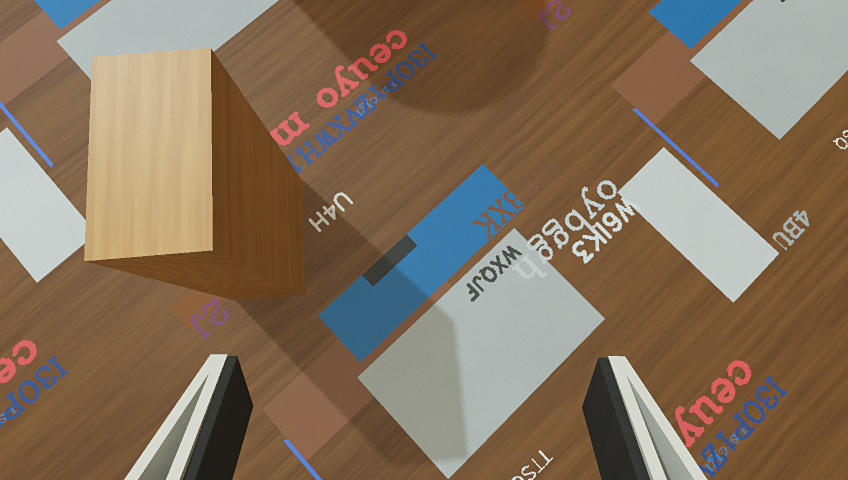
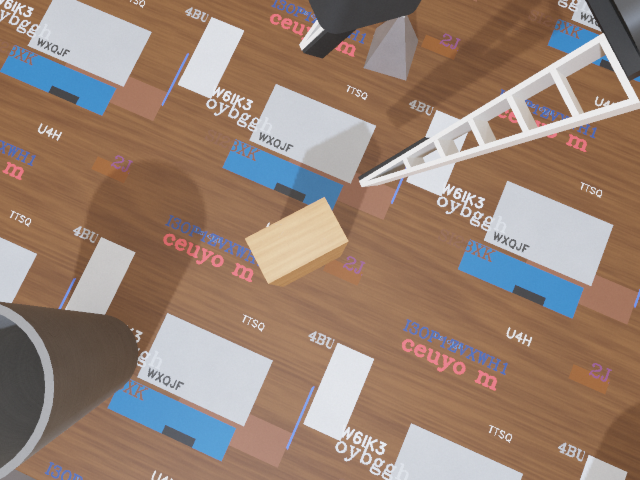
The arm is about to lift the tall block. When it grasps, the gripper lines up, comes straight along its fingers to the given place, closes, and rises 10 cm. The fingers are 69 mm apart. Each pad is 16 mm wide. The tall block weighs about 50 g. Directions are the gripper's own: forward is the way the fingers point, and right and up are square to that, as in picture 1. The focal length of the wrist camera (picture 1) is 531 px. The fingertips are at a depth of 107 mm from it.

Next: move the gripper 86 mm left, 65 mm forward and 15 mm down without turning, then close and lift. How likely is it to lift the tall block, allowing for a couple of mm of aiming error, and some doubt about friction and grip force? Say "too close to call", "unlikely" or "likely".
unlikely

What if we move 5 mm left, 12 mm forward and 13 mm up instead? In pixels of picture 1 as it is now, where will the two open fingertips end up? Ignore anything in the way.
(227, 292) and (564, 294)

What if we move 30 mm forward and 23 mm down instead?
(291, 341) and (545, 342)
